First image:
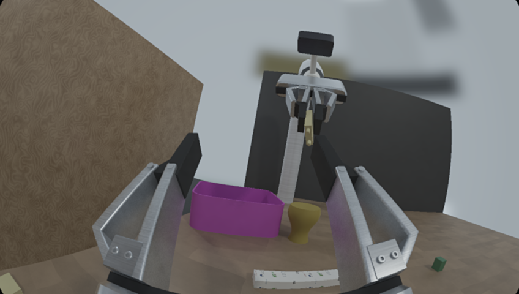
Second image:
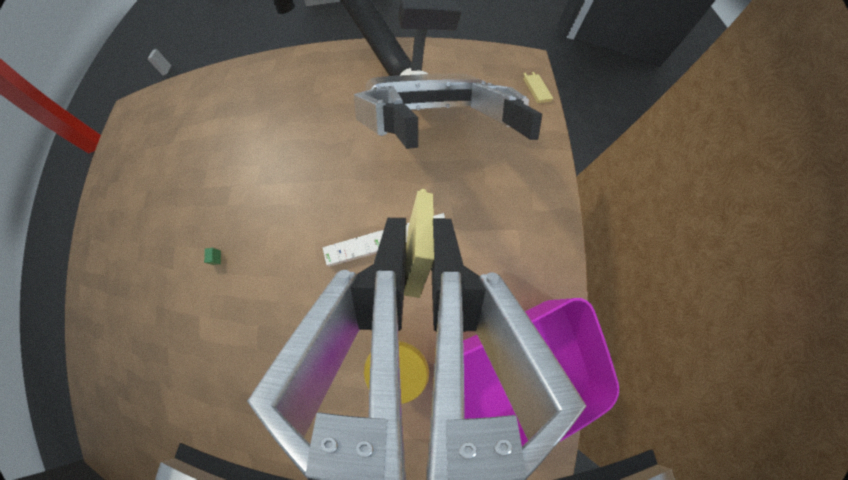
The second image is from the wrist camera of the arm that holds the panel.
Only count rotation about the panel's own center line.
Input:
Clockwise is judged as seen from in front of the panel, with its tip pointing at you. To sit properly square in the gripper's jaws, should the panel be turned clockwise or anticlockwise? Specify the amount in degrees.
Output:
Clockwise, 12°
